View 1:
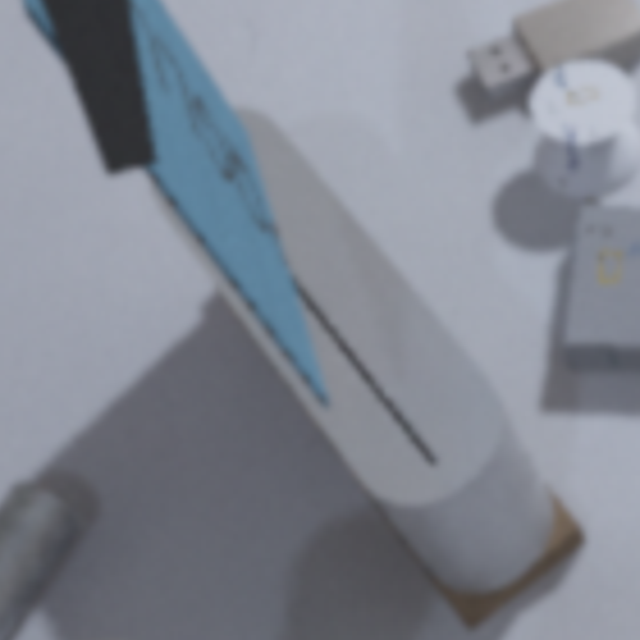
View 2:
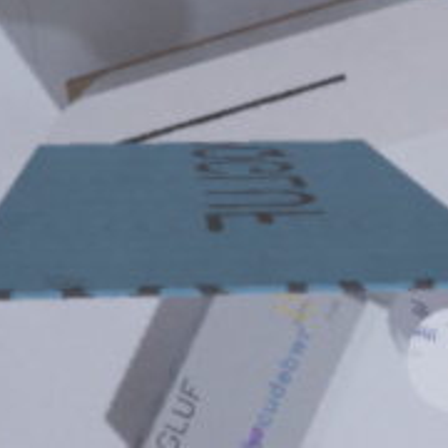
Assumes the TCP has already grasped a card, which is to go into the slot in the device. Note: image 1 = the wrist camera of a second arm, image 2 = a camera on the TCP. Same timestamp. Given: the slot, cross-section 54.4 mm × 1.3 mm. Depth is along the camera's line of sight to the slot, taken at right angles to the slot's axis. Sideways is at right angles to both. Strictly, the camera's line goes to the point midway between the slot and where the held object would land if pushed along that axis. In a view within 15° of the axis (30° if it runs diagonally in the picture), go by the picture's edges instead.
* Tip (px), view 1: [283, 260]
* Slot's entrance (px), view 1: [341, 344]
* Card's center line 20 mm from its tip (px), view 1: [231, 185]
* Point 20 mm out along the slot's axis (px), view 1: [302, 287]
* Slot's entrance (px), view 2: [209, 117]
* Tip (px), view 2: [203, 144]
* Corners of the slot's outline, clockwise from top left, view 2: [76, 154], [338, 74], [340, 81], [78, 161]
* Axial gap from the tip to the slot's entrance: 29 mm
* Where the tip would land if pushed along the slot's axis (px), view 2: [209, 116]
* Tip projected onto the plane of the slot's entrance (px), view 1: [340, 344]
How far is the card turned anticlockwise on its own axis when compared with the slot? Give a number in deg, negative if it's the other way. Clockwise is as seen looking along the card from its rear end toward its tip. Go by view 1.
-16
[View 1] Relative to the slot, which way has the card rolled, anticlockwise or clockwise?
Clockwise
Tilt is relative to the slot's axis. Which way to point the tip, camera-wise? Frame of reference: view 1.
Away from the camera.
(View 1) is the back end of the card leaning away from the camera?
yes
